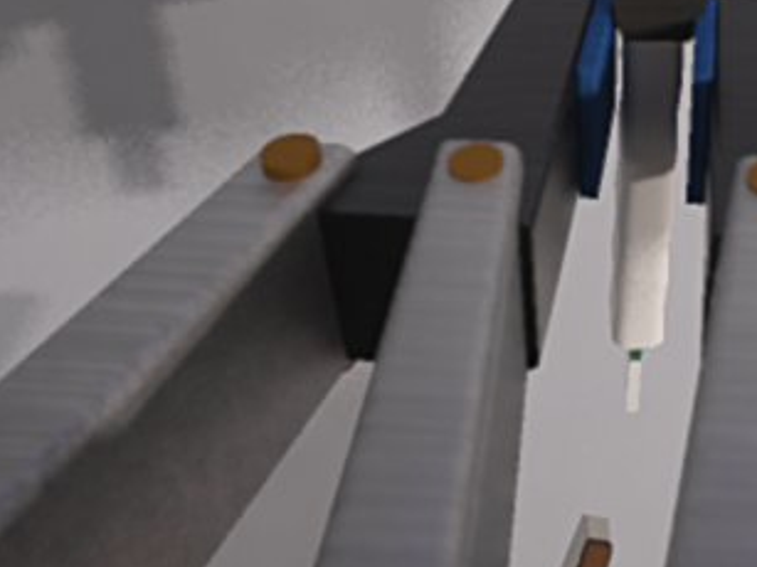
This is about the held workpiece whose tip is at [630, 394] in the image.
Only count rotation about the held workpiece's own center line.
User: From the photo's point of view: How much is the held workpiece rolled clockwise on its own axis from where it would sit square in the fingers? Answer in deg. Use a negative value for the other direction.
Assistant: -9
